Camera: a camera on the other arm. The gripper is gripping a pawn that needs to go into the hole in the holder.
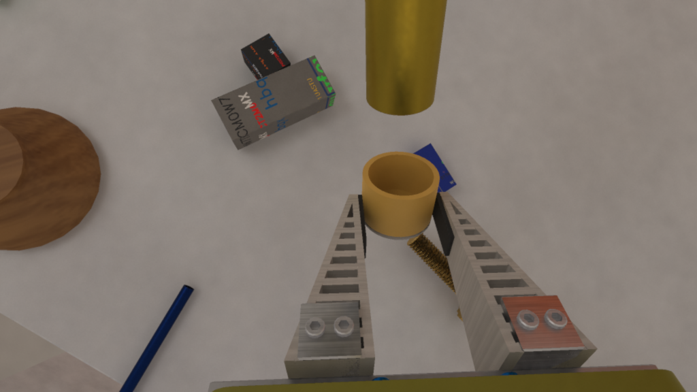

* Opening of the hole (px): (400, 173)
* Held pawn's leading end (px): (399, 98)
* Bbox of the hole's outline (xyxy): [368, 154, 433, 195]
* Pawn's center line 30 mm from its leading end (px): (404, 14)
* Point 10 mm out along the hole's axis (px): (403, 154)
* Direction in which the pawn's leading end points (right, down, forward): [0.05, 0.72, 0.69]
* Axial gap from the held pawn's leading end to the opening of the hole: 31.4 mm
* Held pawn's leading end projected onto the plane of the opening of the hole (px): (392, 164)
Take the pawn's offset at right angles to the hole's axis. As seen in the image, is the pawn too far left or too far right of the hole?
Too far left
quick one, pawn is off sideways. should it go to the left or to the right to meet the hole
to the right
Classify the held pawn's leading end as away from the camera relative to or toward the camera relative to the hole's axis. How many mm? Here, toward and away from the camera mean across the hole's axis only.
Away, 6.1 mm
